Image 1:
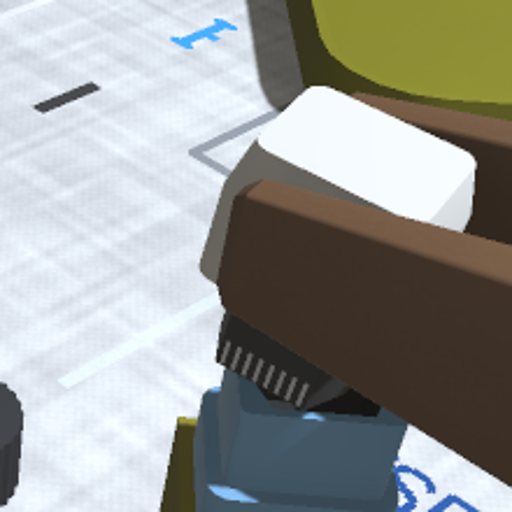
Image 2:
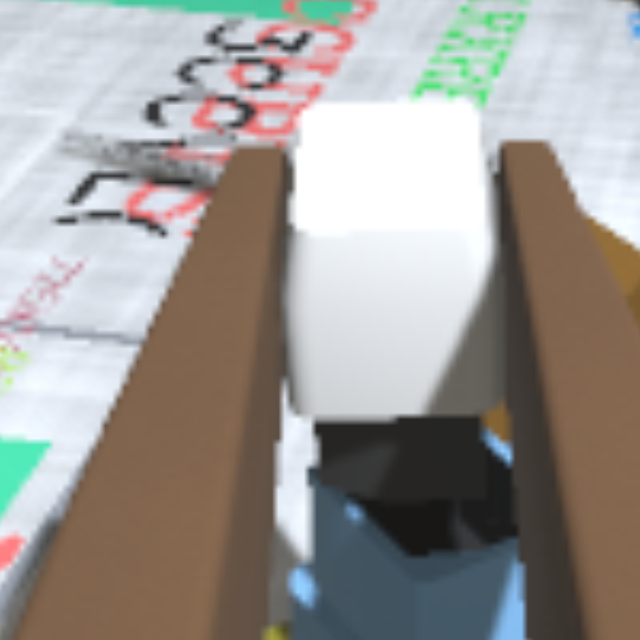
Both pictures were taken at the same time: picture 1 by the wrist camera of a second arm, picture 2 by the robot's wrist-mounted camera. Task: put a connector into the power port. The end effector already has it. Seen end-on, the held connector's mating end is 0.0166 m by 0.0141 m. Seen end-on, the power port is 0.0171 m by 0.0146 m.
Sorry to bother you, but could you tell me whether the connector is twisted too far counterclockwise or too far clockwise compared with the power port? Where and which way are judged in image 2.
Clockwise
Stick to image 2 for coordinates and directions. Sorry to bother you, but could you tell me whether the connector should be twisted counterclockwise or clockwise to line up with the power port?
Counterclockwise
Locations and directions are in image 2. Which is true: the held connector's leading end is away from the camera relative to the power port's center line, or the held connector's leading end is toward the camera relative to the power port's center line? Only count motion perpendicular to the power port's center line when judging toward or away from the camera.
away
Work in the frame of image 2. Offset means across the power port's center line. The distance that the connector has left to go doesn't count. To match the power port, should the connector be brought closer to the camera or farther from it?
Closer
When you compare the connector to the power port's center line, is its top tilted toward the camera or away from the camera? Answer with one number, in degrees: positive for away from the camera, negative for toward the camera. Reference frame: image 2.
-6
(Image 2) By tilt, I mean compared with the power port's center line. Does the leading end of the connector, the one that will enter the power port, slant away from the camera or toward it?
away
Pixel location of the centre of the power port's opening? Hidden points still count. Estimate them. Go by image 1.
[318, 371]
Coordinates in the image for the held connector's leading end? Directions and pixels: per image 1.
[286, 354]
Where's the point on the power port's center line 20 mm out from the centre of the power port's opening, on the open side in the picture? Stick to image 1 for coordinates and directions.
[359, 232]
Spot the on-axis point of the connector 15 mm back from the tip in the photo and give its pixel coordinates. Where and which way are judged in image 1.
[325, 256]
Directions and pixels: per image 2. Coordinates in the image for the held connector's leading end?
[400, 438]
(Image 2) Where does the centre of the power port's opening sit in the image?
[443, 492]
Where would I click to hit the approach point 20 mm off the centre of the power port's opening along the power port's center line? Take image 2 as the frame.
[444, 294]
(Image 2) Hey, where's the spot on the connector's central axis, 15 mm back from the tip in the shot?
[394, 302]
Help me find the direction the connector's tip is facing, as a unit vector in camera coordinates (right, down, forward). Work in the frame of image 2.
[0.01, 0.84, 0.54]
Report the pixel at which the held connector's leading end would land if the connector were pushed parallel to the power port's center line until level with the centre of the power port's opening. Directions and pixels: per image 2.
[401, 470]
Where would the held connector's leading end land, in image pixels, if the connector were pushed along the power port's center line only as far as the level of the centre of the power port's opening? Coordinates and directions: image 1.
[280, 376]
